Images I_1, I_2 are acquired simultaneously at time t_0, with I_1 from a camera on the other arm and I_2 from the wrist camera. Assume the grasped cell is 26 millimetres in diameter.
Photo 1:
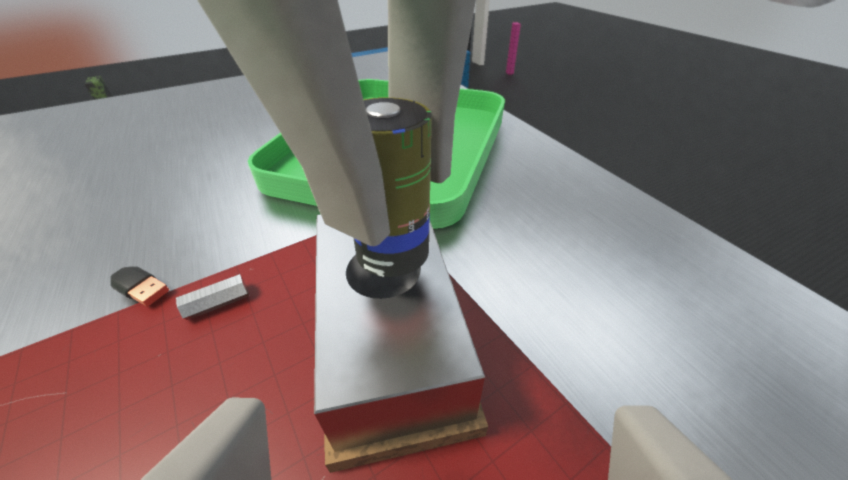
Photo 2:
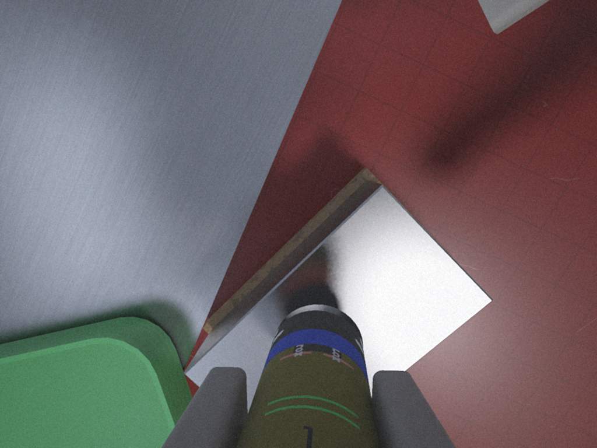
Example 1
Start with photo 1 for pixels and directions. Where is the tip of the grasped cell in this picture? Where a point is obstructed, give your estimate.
[392, 251]

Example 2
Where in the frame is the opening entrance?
[383, 268]

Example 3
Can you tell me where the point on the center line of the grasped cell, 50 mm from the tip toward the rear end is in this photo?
[383, 112]

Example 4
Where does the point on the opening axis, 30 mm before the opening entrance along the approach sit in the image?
[375, 206]

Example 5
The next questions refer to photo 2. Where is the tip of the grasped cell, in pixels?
[317, 352]

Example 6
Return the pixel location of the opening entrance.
[318, 346]

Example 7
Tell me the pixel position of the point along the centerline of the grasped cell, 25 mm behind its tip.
[311, 420]

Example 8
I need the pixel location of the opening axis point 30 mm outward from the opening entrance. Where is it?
[318, 417]

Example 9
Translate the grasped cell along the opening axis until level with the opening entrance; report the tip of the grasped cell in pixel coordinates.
[317, 331]

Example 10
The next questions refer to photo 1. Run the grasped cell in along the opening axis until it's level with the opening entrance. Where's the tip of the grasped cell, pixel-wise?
[395, 273]

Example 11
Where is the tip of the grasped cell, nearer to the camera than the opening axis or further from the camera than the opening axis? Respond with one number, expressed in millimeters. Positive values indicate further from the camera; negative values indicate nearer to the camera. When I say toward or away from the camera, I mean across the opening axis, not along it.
-3.2

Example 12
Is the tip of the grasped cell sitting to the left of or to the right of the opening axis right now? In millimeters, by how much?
right, 4.2 mm

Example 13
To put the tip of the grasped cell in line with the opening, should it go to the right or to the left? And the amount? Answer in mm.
left, 4.2 mm

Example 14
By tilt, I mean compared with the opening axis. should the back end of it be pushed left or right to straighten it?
left

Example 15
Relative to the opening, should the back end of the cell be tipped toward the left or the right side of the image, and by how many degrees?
Toward the left side, 1.7 degrees

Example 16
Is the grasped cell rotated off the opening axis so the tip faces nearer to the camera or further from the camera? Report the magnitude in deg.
nearer, 2.4°

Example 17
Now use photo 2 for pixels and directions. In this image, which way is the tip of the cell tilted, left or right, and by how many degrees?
Right, 2.9 degrees

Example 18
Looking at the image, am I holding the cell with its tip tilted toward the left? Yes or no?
No
